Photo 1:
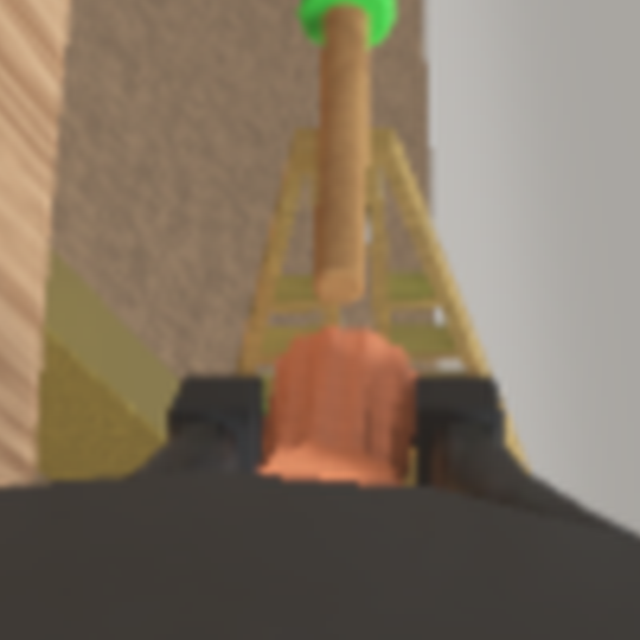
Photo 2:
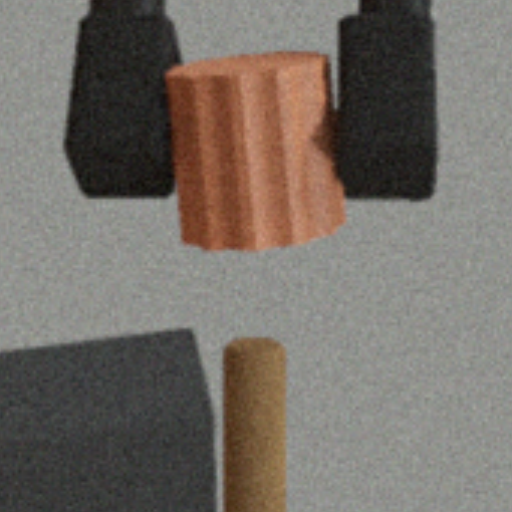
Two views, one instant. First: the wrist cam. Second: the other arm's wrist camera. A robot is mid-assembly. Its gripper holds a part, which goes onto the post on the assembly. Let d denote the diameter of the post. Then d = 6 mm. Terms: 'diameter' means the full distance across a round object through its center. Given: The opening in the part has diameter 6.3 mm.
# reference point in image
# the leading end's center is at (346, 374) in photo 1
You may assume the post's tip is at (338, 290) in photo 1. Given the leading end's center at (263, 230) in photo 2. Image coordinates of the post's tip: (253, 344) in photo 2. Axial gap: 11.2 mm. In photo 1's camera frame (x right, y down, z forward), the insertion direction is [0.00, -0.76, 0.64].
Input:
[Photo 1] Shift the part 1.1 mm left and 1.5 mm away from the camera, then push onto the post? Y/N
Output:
No. That move goes the wrong way. Swing the part's back end 5° right, pivoting on its leading end. Move the part 1.1 mm left and 1.5 mm toward the camera. Then guide it straight on.
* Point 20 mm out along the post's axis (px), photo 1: (335, 428)
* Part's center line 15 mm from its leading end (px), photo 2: (247, 71)
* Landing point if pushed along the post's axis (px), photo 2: (264, 349)
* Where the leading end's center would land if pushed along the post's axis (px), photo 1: (348, 299)
